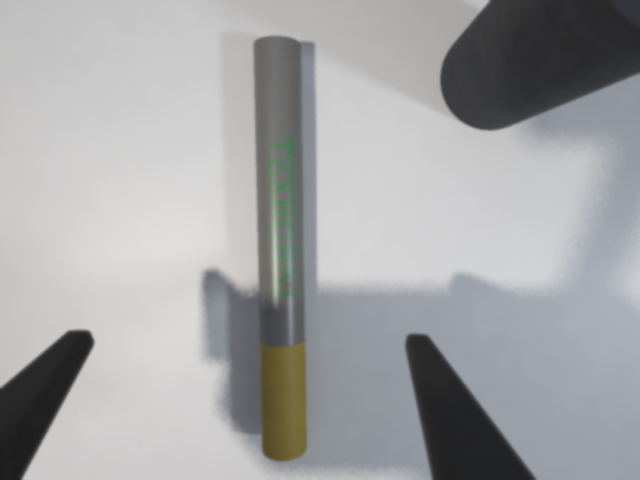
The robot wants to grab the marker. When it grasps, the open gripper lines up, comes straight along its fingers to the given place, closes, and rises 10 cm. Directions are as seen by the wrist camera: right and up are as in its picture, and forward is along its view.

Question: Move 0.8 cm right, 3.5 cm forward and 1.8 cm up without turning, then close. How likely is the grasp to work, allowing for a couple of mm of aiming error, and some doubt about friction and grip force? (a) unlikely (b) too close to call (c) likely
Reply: b
